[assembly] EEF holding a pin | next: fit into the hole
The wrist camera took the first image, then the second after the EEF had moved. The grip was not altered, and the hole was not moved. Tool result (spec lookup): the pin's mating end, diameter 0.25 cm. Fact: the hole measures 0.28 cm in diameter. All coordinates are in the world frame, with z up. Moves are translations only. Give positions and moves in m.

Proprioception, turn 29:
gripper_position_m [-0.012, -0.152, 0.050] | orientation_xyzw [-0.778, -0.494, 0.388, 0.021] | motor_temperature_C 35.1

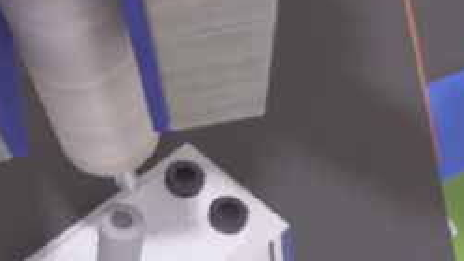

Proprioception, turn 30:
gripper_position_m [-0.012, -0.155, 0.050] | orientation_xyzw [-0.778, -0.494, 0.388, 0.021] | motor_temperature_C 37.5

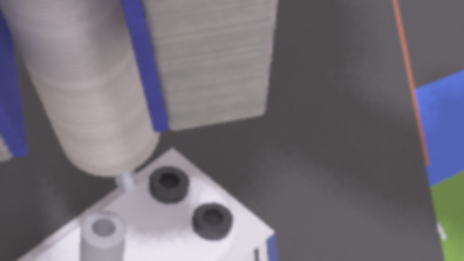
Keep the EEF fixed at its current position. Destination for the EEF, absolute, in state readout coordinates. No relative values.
[-0.012, -0.155, 0.050]
